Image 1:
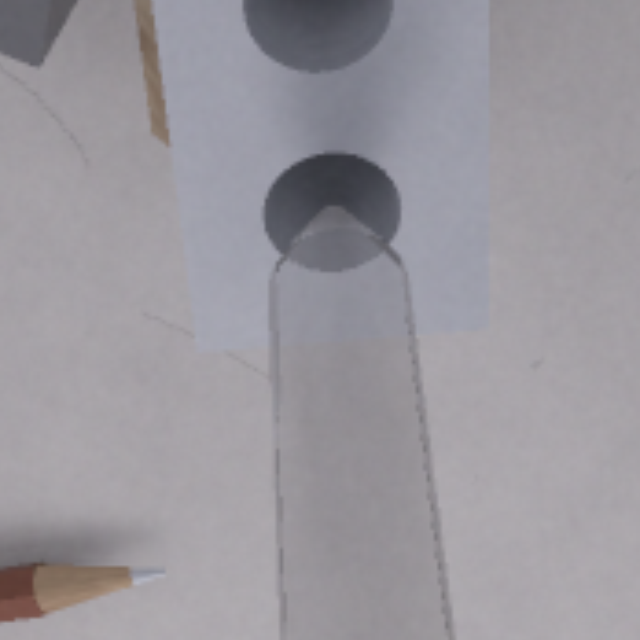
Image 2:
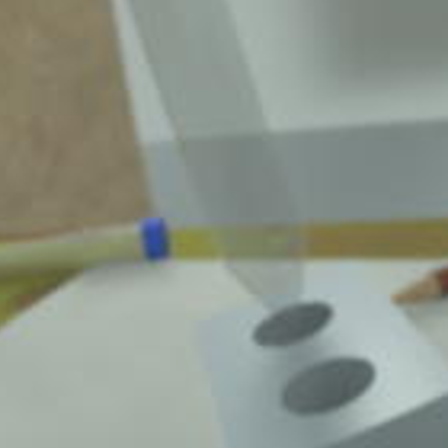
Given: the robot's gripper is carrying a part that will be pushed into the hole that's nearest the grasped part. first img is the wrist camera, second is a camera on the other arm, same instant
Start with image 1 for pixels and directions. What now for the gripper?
It's lined up and straight, so guide it straight in.
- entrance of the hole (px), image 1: [332, 213]
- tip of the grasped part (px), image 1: [332, 220]
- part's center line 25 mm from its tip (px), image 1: [343, 352]
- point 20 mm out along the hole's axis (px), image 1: [340, 316]
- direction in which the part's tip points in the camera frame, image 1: [0.00, -0.67, 0.74]
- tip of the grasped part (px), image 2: [290, 317]
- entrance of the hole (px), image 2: [292, 323]
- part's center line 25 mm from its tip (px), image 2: [242, 190]
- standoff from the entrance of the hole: 1 mm
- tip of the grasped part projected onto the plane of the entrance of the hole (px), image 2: [292, 323]
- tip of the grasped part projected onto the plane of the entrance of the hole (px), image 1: [332, 213]
